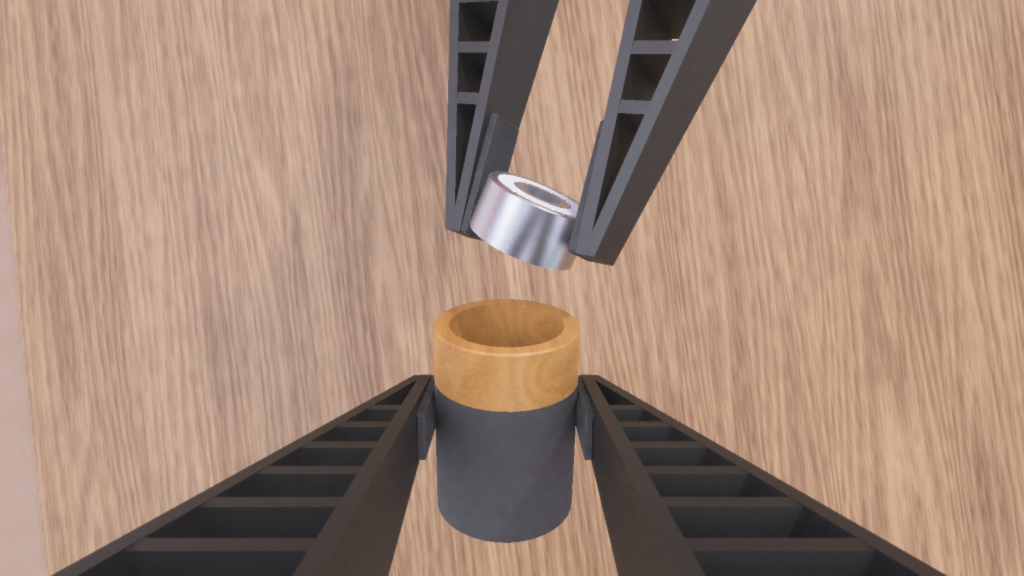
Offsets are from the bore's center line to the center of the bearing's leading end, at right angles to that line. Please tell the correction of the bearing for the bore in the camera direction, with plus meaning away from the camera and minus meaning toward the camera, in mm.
-4 mm
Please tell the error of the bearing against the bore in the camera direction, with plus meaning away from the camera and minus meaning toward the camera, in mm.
+4 mm
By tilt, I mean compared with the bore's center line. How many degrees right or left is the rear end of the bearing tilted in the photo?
22° right.
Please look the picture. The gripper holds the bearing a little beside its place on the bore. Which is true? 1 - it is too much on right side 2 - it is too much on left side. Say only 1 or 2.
1
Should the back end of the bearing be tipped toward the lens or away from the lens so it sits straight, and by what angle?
Away from the lens, 2°
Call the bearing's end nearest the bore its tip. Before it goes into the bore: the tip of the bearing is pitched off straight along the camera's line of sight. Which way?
Away from the lens
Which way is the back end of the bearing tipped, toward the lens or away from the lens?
Toward the lens
